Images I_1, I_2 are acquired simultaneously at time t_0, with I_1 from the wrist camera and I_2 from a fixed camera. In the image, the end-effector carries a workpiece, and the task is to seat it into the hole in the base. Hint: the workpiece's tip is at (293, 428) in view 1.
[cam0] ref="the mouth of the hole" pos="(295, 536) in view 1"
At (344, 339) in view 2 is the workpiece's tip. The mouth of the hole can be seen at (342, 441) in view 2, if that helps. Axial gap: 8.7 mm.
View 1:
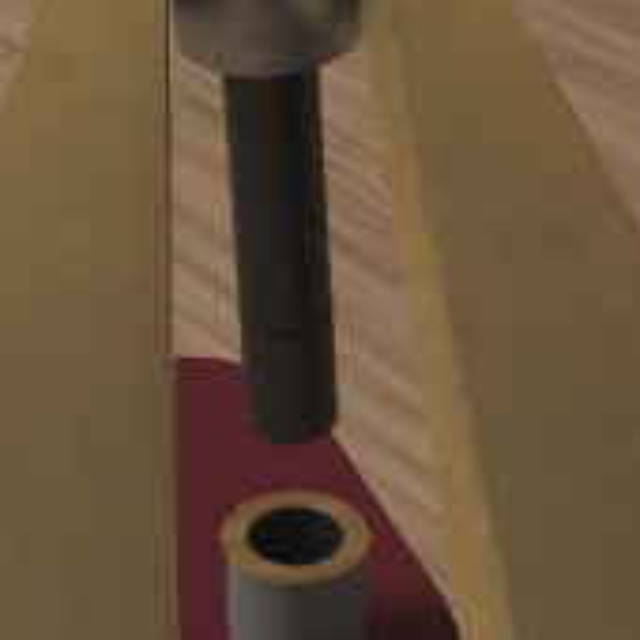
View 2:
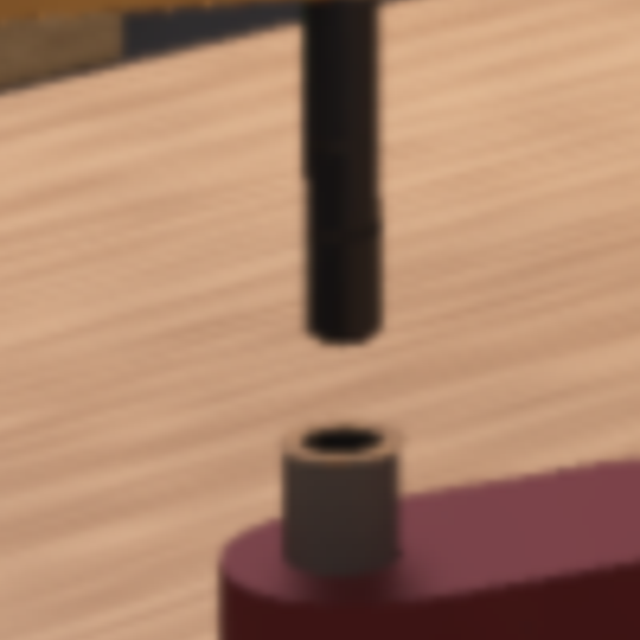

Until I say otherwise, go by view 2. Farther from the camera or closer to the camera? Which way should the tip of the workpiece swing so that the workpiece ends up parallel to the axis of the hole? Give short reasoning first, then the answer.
If it were straight, the workpiece would be seen about 71° from end-on
It's seen about 74° from end-on
Its upper end leans 74 - 71 = 3° farther from the camera, so its tip points closer to the camera
Final answer: farther

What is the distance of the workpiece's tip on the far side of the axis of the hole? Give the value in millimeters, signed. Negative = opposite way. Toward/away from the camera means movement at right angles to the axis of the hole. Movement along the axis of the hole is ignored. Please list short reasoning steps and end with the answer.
View 2: tip at (344, 339), hole at (342, 441)
View 1: tip at (293, 428), hole at (295, 536)
Let g be the gap along the axis, d the offset away from view 2's camera, and s the offset to the right in view 2
s ≈ 0.2 mm
In view 2 it looks 8.2 mm out along the axis: 0.94 g + 0.33 d = 8.2
In view 1 it looks 0.0 mm across the axis (right is positive): -1.0 d + 0.03 s = 0.0
Solving: g = 8.7 mm, d = 0.0 mm
Final answer: 0.0
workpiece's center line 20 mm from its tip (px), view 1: (276, 169)
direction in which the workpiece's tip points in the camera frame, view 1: [0.07, 0.93, 0.35]
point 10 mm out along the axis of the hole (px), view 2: (341, 324)
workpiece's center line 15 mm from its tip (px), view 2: (342, 160)
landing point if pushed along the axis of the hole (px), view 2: (344, 441)
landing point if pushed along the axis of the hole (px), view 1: (295, 534)
